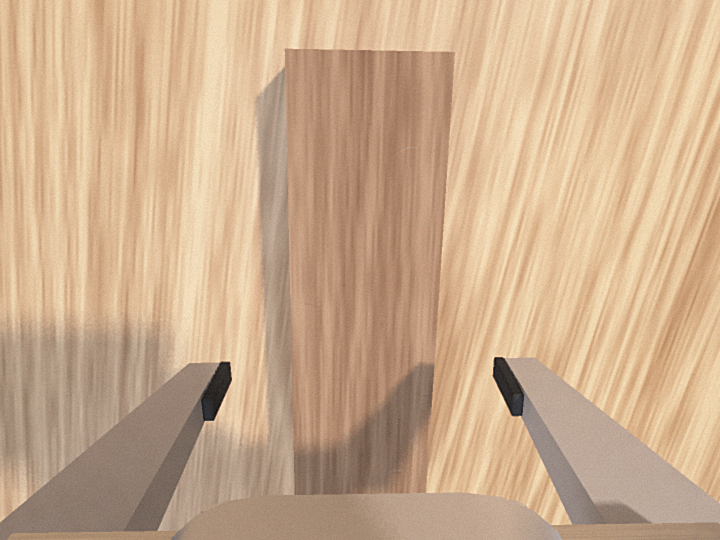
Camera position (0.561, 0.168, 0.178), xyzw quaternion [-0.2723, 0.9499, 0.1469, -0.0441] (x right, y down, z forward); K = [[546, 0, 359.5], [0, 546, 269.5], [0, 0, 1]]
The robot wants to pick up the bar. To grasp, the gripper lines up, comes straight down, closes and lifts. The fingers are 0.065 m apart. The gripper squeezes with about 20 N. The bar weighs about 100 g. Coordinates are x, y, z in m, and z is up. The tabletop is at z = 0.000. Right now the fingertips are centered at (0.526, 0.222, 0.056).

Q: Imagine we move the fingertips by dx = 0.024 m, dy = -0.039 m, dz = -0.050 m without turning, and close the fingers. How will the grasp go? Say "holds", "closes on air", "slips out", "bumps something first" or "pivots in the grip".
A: holds
